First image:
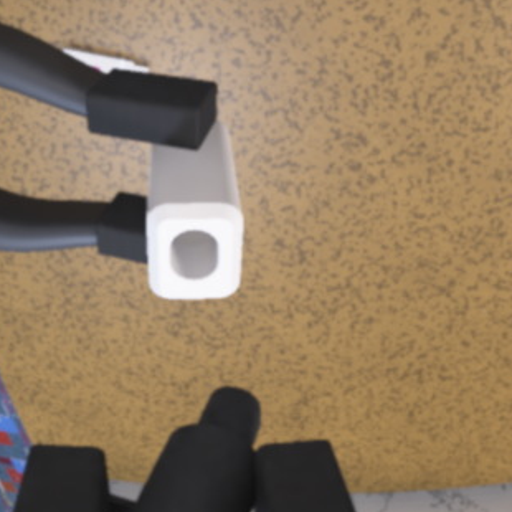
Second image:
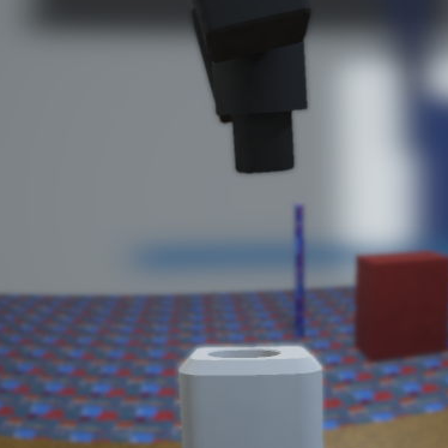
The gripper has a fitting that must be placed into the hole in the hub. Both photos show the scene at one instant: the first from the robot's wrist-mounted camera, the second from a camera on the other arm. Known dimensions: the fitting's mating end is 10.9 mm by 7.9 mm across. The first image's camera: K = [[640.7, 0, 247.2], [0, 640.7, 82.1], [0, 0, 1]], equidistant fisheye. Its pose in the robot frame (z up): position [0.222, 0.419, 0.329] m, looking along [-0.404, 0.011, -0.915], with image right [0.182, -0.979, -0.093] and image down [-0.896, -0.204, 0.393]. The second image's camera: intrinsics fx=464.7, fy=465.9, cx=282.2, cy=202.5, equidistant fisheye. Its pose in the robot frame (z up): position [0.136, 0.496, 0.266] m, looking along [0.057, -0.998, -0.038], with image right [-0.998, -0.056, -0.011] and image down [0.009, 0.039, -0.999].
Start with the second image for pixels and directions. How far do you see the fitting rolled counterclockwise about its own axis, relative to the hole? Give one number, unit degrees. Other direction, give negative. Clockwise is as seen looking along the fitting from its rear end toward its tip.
3
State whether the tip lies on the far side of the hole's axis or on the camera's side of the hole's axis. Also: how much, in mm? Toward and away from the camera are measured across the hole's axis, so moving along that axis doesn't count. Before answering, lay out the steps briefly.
The second image: tip at (265, 169), hole at (243, 353)
The first image: tip at (236, 409), hole at (194, 256)
Let g be the gap along the axis, d the offset away from the second image's camera, and s the offset to the right in the second image
s ≈ 4.2 mm
In the second image it looks 32.2 mm out along the axis: 0.99 g + 0.16 d = 32.2
In the first image it looks 4.8 mm across the axis (right is positive): 1.0 d - 0.06 s = 4.8
Solving: g = 31.7 mm, d = 5.1 mm
Final answer: Far side, 5.1 mm
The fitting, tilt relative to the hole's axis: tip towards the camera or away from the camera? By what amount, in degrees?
Away, 22°
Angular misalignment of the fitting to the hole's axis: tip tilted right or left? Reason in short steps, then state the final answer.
Tip at (265, 169)
20 mm back along its center line: (258, 58)
If it were straight, that would be at (264, 69)
The difference has a component of 6.2 px left
At about 5.4 px/mm, that's 6.2 / 5.4 = 1.1 mm
Its rear end leans asin(1.1 / 20) = 3° that way, so its tip points right
Final answer: Right
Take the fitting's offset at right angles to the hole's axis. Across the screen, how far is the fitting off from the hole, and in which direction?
4.2 mm to the right
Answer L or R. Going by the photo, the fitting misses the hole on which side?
R
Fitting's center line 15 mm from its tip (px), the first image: (204, 486)
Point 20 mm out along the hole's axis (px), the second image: (241, 232)
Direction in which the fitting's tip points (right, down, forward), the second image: [0.05, 0.97, 0.22]
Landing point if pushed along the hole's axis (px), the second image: (268, 348)
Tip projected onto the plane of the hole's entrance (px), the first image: (221, 273)
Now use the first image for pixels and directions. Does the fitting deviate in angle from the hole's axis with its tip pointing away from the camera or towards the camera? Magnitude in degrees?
Away, 6°
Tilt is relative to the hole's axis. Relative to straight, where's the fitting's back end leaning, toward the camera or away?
It's leaning toward the camera.
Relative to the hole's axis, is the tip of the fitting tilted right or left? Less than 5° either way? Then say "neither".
Right
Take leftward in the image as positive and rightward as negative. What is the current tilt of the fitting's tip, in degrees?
-21°
